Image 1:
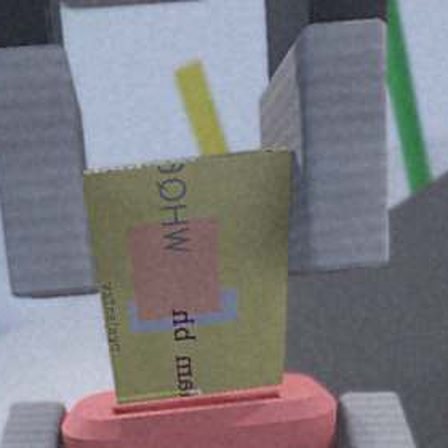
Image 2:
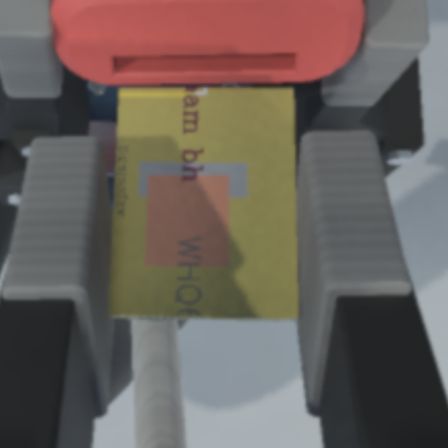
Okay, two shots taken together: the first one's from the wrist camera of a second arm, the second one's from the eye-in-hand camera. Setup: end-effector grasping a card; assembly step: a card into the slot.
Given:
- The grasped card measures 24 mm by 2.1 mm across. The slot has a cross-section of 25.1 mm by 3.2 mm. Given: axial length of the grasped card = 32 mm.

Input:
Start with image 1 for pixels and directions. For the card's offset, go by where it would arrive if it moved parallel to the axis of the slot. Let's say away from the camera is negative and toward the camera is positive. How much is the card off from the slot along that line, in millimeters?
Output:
+2.5 mm
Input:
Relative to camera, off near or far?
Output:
Near
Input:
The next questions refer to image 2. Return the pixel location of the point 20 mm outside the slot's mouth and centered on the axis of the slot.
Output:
[204, 179]
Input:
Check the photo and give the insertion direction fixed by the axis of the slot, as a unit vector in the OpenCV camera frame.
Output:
[0.02, -0.81, 0.59]
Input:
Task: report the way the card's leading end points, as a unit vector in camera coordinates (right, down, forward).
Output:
[0.03, -0.95, 0.32]
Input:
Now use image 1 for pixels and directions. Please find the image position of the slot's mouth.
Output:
[197, 402]
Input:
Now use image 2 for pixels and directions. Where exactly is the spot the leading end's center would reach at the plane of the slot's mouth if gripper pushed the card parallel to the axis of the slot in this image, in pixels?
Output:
[205, 78]
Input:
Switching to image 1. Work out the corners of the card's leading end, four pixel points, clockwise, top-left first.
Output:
[116, 397], [280, 377], [283, 385], [117, 405]
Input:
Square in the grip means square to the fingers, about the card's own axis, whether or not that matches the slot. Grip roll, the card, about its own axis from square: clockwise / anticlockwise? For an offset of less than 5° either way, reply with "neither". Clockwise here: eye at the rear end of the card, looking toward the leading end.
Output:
neither
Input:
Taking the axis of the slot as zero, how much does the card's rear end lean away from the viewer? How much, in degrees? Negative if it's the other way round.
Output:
-17
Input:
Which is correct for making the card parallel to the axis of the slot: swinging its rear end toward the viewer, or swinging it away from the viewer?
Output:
away
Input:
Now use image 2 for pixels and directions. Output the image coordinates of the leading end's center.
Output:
[206, 90]
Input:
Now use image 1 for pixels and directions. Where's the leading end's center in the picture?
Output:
[199, 391]
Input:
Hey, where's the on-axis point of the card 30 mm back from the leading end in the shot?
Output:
[186, 177]
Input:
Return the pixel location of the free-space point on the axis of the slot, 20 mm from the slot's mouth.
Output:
[187, 265]
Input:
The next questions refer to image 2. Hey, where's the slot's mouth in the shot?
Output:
[204, 65]
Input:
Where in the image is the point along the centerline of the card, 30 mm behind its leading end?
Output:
[202, 302]
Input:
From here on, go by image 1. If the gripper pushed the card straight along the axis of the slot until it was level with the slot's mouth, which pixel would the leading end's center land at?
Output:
[200, 407]
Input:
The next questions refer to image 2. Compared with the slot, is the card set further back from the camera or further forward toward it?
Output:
Further back
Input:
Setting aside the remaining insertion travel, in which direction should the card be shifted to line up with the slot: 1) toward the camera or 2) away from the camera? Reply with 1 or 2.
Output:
1
